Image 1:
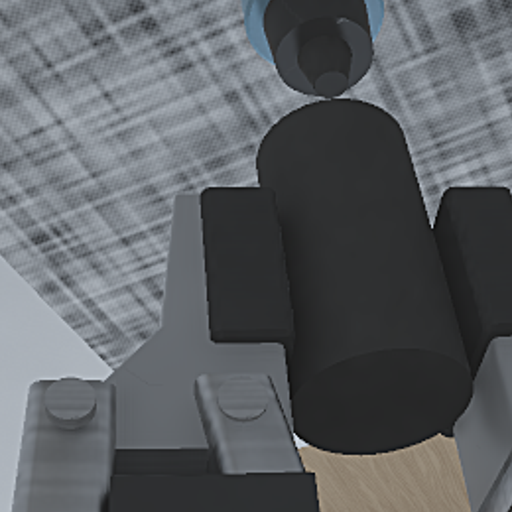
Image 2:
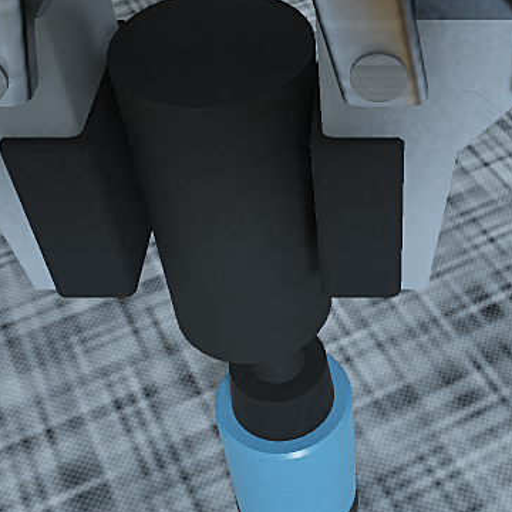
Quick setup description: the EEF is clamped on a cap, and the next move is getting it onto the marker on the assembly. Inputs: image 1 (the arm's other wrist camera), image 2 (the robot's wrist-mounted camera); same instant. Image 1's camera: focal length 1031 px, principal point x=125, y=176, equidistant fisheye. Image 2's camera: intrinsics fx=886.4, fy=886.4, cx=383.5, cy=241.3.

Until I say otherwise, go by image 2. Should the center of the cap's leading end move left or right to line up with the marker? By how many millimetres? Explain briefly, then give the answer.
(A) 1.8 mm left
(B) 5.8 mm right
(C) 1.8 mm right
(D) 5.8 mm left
Leading end at x=254, y=301, marker at x=274, y=334
Gap along the axis ≈ 10.6 mm
Pushed straight on, it lands at x=263, y=352
Its miss has a component of 13.5 px left
Scale that way ≈ 7.61 px/mm
Offset = 13.5 / 7.61 = 1.8 mm
Answer: C
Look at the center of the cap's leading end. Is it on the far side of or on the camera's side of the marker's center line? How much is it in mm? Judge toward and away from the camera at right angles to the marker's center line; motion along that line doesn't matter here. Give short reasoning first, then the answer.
Image 2: leading end at x=254, y=301, marker at x=274, y=334
Image 1: leading end at x=331, y=156, marker at x=331, y=85
Let g be the gap along the axis, d the offset away from image 2's camera, and s the offset to the right in image 2
s ≈ -1.8 mm
In image 2 it looks 4.4 mm out along the axis: 0.61 g + 0.79 d + 0.01 s = 4.4
In image 1 it looks 8.7 mm out along the axis: 0.64 g - 0.76 d + 0.08 s = 8.7
Solving: g = 10.7 mm, d = -2.6 mm
Answer: 2.6 mm to the camera's side
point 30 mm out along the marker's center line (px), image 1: x=370, y=257
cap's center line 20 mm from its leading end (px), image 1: x=356, y=277
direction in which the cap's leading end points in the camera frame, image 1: [0.00, -0.68, 0.73]
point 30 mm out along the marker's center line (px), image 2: x=249, y=168
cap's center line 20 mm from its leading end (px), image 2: x=234, y=181
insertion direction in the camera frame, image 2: [0.00, 0.68, 0.73]
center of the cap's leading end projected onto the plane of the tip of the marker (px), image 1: x=319, y=102
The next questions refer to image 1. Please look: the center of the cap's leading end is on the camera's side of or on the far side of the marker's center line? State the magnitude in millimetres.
2.4 mm to the far side
